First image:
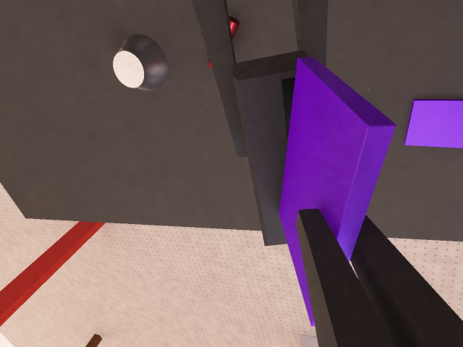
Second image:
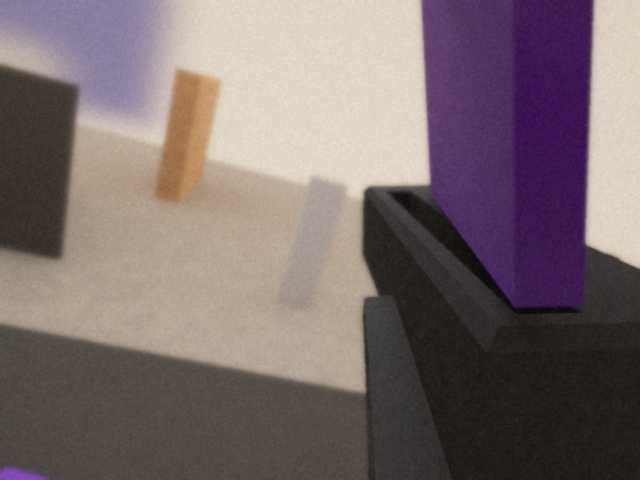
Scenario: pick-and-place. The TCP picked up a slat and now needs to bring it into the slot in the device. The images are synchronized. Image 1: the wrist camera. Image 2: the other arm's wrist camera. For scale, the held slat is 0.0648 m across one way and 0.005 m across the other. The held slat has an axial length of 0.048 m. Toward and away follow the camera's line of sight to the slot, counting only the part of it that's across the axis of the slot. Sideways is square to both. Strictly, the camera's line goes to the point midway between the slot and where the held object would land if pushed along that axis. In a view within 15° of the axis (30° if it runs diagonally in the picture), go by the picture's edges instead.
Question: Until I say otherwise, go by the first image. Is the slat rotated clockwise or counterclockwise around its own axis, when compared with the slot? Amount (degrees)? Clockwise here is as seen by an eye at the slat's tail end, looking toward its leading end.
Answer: 11° clockwise
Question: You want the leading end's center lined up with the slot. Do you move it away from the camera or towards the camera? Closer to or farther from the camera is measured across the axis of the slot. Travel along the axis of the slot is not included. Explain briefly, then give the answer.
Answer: The first image: leading end at (293, 148), slot at (298, 162)
The second image: leading end at (467, 221), slot at (440, 224)
Let g be the gap along the axis, d the offset away from the first image's camera, and s the offset to the right in the first image
s ≈ -0.3 mm
In the first image it looks -5.5 mm out along the axis: 0.53 g + 0.85 d = -5.5
In the second image it looks 0.7 mm out along the axis: 0.97 g + 0.22 d - 0.12 s = 0.7
Solving: g = 2.5 mm, d = -8.0 mm
Answer: Away
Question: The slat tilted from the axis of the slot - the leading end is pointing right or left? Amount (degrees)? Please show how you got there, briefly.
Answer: Leading end at (293, 148)
30 mm back along its center line: (318, 202)
If it were straight, that would be at (308, 198)
The difference has a component of 8.7 px right
At about 3.66 px/mm, that's 8.7 / 3.66 = 2.4 mm
Its tail end leans asin(2.4 / 30) = 5° that way, so its leading end points left
Answer: 5° left
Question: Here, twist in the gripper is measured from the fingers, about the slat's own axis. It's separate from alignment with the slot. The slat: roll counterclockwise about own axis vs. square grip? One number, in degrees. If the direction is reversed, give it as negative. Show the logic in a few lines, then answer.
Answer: Across its leading end, its midline runs from (286, 149) to (299, 148)
Square in the fingers, that would run from (286, 149) to (299, 148)
So it's rolled about 0°
Answer: 0
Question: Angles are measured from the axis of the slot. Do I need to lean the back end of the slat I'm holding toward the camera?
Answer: Yes.
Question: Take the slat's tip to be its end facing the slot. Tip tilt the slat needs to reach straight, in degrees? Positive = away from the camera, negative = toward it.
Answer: +4°
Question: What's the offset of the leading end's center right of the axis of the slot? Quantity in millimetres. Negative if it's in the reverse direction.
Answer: -0.3
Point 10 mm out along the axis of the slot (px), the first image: (302, 176)
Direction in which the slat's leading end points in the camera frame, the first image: [-0.06, -0.56, 0.83]
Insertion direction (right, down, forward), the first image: [0.05, -0.52, 0.85]
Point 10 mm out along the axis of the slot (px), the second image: (444, 166)
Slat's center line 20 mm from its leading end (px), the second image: (463, 85)
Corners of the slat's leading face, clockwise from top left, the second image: (429, 193), (452, 192), (584, 307), (514, 309)
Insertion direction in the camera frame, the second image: [0.02, 0.96, 0.28]
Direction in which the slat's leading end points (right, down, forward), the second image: [0.11, 0.97, 0.22]
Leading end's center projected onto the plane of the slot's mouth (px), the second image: (466, 237)
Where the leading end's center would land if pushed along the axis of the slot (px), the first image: (292, 145)
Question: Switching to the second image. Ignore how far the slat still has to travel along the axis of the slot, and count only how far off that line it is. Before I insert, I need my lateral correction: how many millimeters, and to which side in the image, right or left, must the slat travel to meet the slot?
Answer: 4.3 mm, left
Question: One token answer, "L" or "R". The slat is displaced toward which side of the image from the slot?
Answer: R
